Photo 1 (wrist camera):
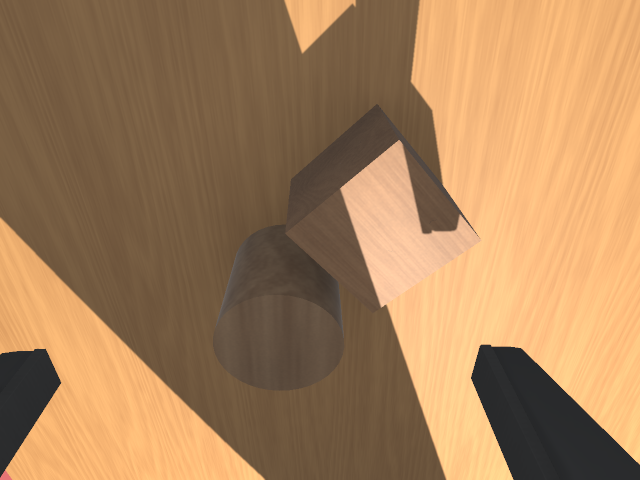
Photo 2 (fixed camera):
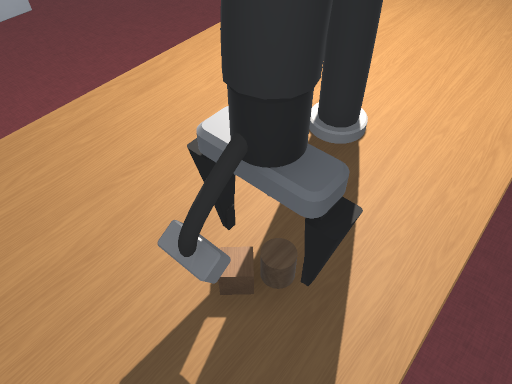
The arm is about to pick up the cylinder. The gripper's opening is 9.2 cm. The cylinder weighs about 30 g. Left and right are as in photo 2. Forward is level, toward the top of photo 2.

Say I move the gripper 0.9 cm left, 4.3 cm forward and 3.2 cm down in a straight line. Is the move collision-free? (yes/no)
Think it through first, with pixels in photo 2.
Path of the gripper's tip: (266, 251) to (257, 235)
Height above the table: 6.7 cm to 3.5 cm
After 4.6 cm, a finger hits the cylinder at (296, 259).
Answer: no
